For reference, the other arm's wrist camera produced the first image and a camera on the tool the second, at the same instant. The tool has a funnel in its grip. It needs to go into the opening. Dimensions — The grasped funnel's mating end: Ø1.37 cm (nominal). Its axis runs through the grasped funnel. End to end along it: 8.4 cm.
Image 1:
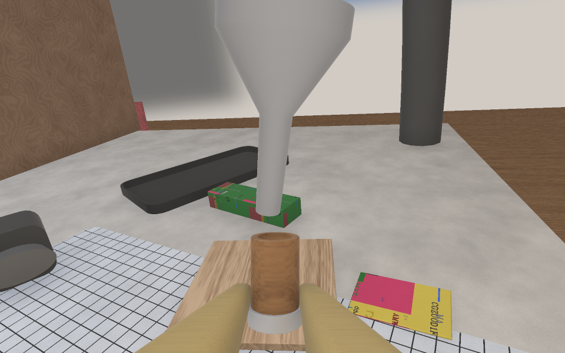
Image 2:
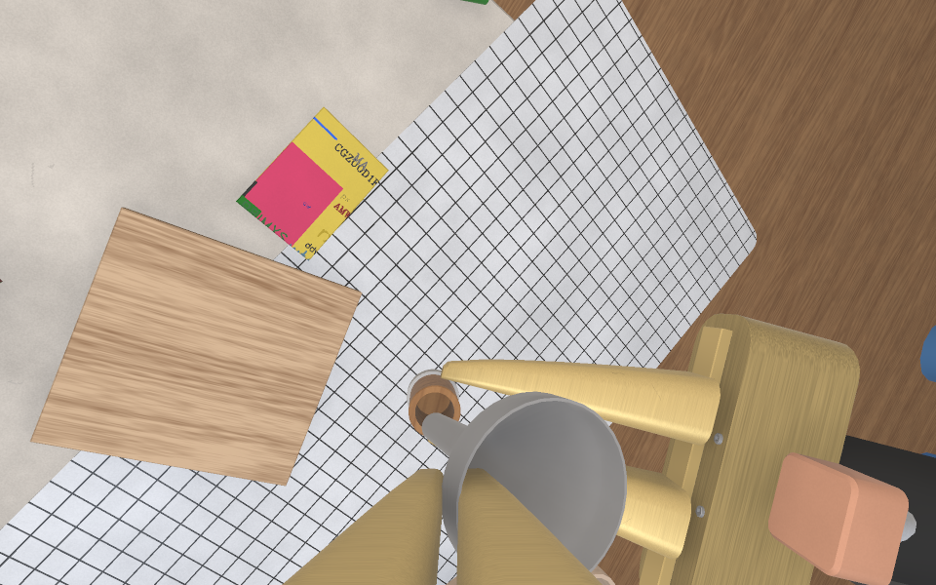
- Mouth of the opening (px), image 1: (275, 236)
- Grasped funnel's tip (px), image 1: (267, 211)
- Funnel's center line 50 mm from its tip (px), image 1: (277, 98)
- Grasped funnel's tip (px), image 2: (434, 426)
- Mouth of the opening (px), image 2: (434, 411)
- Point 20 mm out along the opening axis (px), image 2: (436, 423)
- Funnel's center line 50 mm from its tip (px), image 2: (489, 461)
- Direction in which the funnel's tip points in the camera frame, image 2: [-0.40, 0.01, 0.92]
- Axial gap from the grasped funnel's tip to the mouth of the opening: 11.4 mm
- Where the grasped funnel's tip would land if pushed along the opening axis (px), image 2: (434, 419)
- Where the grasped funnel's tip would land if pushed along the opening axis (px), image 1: (267, 236)
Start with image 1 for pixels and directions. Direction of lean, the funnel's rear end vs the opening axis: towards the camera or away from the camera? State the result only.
Towards
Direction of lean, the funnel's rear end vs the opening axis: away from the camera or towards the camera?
Towards
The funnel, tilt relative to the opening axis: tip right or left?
Left
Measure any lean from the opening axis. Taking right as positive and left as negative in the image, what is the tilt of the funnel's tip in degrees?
-5°
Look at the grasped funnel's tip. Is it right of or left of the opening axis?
Left
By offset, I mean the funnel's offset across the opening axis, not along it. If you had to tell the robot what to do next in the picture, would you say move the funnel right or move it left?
I'd say move it right.
